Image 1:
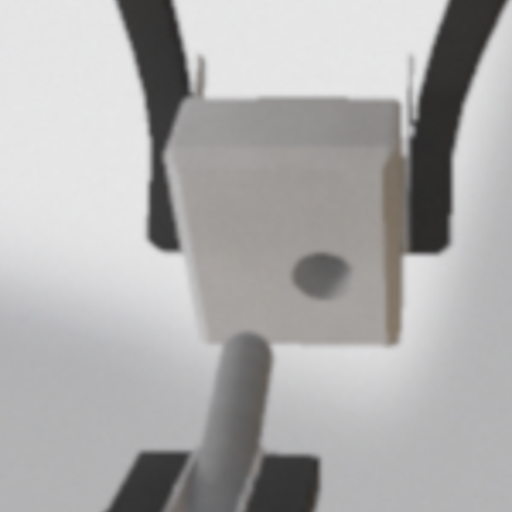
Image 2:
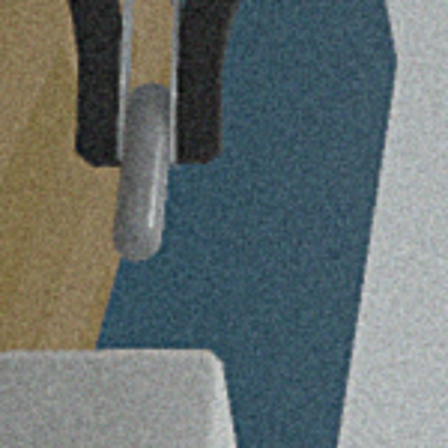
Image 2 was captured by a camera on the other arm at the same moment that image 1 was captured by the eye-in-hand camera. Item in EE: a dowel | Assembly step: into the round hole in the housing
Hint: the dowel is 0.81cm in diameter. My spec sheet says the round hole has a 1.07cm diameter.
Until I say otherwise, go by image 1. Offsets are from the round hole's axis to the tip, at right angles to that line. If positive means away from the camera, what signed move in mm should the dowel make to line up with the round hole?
+7 mm

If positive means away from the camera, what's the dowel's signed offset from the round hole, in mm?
-7 mm

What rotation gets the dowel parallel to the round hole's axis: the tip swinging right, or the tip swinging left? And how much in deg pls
0 degrees
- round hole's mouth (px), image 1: (323, 277)
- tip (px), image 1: (250, 339)
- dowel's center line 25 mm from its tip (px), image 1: (225, 475)
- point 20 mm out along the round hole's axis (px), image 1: (311, 364)
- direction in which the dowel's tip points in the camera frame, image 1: [0.01, -0.78, 0.63]
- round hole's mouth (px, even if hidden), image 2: (82, 416)
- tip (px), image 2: (134, 256)
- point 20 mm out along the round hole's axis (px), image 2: (93, 306)
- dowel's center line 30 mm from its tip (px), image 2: (150, 115)
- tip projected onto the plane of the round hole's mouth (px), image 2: (121, 391)
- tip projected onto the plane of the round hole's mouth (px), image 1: (271, 234)

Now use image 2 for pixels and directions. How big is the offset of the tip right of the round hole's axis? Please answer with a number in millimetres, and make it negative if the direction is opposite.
+6

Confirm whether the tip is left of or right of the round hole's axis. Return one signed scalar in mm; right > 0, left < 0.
+6

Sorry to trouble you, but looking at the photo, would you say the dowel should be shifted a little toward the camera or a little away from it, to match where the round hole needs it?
away

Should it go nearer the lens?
No
